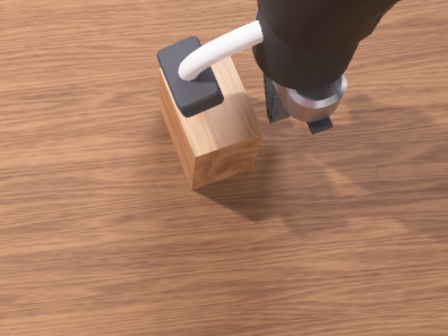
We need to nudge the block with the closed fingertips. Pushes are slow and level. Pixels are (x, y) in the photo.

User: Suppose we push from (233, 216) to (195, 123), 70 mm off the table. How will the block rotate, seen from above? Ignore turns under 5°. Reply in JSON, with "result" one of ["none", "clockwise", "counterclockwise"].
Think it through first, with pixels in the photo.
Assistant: In the photo, it goes mostly up.
The center of mass is at (208, 120). Projected to the push's height, it's at (209, 107).
The push's line passes left of the center of mass.
Pushing up, left of the center of mass, turns it clockwise.
Answer: {"result": "clockwise"}
